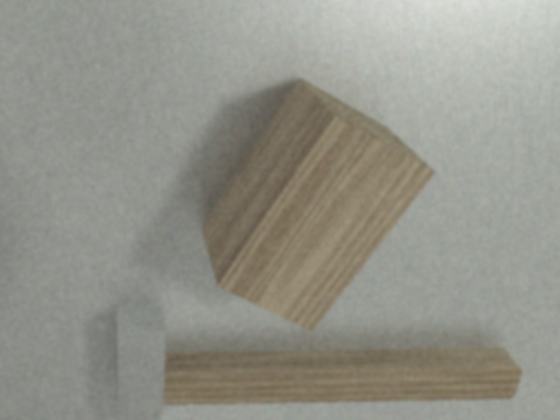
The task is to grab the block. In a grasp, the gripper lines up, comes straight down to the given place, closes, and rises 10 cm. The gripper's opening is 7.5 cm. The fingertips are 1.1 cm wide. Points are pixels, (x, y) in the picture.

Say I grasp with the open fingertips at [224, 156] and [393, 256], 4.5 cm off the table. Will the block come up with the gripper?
Yes.
